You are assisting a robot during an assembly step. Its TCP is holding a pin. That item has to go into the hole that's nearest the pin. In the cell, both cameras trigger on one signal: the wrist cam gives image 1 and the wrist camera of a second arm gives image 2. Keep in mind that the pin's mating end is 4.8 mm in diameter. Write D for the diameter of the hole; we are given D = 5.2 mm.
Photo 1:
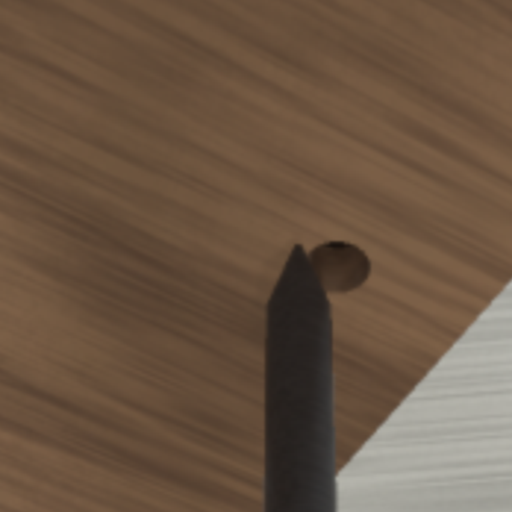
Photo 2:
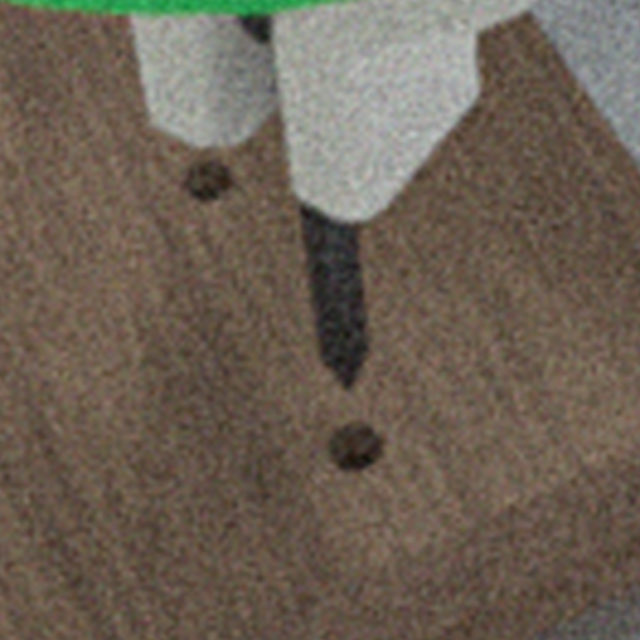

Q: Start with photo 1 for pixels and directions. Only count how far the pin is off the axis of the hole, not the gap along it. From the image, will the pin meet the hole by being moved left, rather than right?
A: No
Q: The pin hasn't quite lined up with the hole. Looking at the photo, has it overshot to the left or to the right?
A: It has overshot to the left.
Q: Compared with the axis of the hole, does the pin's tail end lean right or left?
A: Right
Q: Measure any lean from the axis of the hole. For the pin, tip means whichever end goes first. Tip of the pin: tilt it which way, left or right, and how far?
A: 2° to the right
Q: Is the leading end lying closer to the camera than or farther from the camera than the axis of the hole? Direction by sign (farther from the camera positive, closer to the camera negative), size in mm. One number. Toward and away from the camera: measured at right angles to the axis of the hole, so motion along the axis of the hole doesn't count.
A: -4
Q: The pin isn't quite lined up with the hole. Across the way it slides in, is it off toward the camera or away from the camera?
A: toward
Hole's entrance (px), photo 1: (337, 267)
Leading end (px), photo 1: (298, 247)
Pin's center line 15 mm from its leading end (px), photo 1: (299, 384)
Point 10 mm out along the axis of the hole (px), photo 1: (335, 354)
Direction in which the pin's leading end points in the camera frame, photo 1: [-0.01, -0.68, 0.73]
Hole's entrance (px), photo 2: (355, 447)
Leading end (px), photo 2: (349, 389)
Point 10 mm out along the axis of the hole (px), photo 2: (344, 385)
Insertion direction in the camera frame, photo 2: [0.06, 0.66, 0.74]
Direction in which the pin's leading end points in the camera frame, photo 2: [0.03, 0.65, 0.76]
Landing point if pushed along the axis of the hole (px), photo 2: (351, 402)
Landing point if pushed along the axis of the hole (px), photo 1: (299, 229)
